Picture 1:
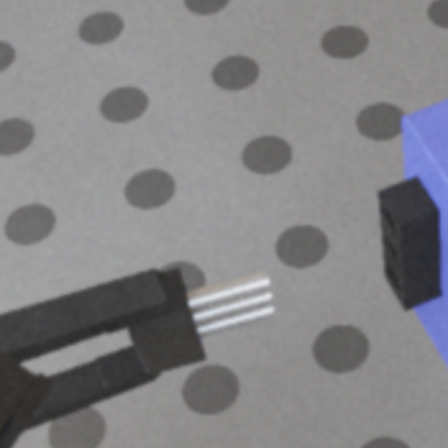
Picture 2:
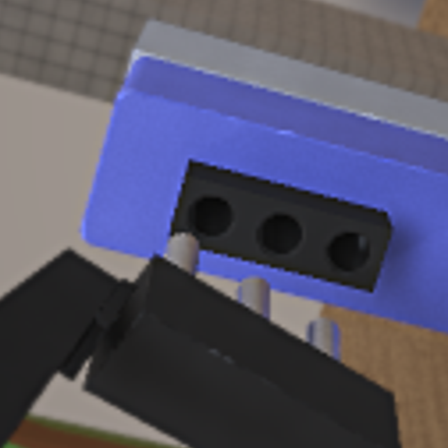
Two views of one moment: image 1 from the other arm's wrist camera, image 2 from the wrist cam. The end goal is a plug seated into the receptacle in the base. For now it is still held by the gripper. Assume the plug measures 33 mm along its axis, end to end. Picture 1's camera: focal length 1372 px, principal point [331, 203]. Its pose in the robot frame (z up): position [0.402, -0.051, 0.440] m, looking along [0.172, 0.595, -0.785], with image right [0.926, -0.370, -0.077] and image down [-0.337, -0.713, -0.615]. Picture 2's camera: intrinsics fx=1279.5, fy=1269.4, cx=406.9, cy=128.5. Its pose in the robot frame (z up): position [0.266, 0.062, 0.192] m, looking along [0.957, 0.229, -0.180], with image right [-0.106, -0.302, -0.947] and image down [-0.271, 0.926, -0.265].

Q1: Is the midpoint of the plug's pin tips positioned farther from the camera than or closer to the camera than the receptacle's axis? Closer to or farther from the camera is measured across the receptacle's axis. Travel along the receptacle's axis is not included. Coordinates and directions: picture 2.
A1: closer
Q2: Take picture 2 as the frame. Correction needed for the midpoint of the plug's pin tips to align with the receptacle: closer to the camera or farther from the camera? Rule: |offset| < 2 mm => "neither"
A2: farther
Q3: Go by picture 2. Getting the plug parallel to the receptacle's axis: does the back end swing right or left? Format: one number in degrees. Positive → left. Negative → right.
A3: -2
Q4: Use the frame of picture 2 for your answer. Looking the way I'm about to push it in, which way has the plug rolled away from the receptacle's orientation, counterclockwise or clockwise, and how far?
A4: Clockwise, 19°.
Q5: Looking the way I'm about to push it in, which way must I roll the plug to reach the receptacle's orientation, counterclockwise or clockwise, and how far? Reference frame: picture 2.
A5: Counterclockwise, 19°.
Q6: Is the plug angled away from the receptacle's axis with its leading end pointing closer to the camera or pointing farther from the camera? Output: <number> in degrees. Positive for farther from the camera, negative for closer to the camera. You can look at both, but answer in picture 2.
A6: -8
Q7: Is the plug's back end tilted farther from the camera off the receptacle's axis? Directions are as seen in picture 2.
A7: yes
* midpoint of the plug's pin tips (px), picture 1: [270, 294]
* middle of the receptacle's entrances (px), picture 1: [391, 253]
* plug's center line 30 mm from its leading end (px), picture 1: [146, 329]
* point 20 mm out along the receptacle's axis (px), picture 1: [317, 284]
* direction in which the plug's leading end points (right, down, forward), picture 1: [0.96, -0.26, 0.10]
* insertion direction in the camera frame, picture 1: [0.91, -0.37, 0.20]
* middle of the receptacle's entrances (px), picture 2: [281, 235]
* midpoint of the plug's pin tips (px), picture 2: [254, 290]
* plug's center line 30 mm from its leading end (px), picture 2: [247, 411]
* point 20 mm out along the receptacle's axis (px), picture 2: [284, 276]
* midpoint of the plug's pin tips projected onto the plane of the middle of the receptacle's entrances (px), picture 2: [253, 223]
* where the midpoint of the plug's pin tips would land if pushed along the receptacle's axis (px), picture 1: [392, 243]
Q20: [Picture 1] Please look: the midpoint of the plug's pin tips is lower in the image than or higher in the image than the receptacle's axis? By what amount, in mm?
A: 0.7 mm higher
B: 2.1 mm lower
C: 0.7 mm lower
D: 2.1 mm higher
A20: D
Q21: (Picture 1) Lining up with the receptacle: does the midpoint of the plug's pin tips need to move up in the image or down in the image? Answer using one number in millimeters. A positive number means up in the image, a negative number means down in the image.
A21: -2.1
